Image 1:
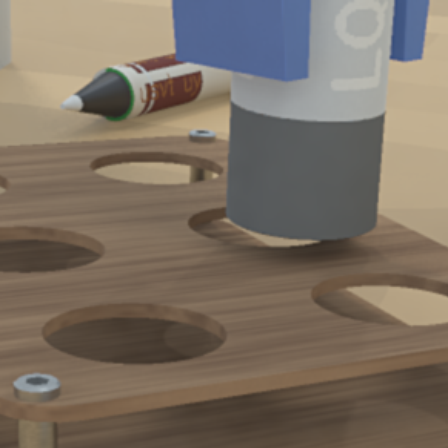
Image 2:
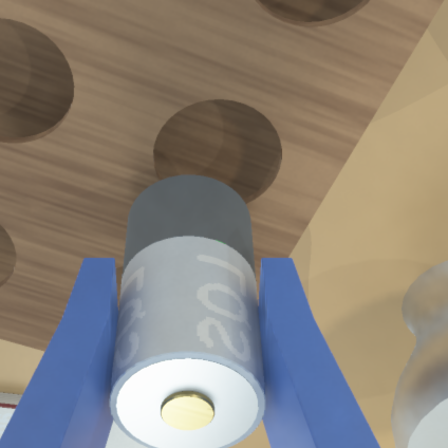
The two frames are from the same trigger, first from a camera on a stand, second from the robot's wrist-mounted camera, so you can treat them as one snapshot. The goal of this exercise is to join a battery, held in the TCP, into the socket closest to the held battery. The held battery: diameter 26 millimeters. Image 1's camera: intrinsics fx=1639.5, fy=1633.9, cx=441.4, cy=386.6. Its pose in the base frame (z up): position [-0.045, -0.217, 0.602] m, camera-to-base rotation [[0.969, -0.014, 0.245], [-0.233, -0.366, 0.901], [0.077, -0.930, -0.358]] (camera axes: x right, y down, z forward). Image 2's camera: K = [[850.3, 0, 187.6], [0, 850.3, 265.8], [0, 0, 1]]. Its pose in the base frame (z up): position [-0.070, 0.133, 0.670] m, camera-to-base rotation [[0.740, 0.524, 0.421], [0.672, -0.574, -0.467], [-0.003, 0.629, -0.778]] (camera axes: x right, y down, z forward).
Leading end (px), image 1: (301, 219)
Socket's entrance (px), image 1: (261, 225)
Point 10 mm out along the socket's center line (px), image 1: (263, 171)
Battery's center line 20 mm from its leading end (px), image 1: (308, 105)
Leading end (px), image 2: (189, 225)
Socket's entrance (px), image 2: (217, 157)
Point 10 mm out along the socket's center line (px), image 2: (218, 184)
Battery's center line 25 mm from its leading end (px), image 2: (188, 305)
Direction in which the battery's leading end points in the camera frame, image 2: [0.01, -0.64, 0.77]
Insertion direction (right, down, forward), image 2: [0.00, -0.63, 0.78]
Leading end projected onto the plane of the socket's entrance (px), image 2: (189, 211)
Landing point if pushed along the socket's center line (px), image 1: (300, 247)
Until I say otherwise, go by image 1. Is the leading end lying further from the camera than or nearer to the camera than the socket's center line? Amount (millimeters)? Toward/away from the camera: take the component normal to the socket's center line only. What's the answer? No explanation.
12.9 mm nearer
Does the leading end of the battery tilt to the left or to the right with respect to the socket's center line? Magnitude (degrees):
1 deg left
